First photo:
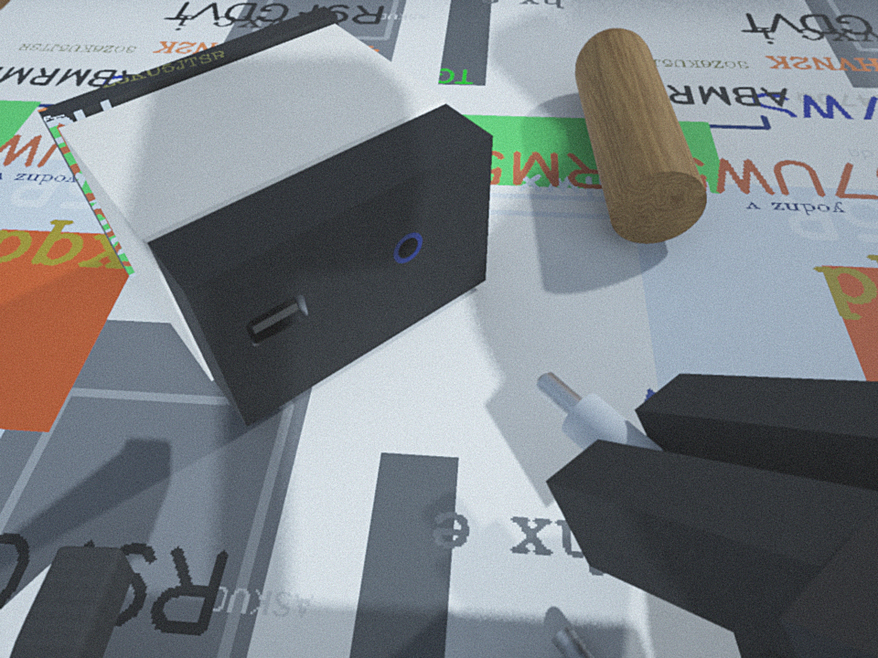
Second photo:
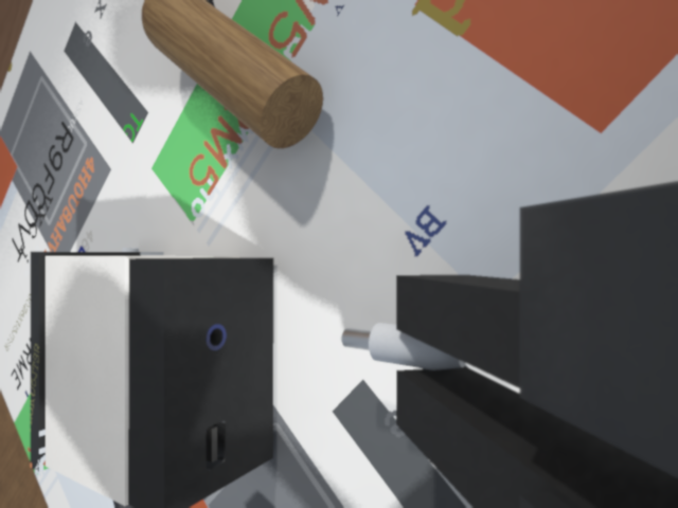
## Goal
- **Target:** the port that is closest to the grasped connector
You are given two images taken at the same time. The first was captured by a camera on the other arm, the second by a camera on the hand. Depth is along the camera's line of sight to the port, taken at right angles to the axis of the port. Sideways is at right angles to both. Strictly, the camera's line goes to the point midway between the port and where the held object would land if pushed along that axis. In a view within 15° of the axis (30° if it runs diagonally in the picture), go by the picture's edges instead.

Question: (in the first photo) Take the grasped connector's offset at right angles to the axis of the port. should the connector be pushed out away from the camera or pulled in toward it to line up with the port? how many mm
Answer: pulled in toward the camera, 8.9 mm
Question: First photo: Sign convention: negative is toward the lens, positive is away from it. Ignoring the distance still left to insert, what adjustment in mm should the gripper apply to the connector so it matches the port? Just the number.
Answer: -8.9
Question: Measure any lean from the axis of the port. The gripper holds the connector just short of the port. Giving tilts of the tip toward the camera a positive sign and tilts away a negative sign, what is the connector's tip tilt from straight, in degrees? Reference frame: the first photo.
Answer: -2.5°
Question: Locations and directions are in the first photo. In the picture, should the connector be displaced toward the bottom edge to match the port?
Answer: No
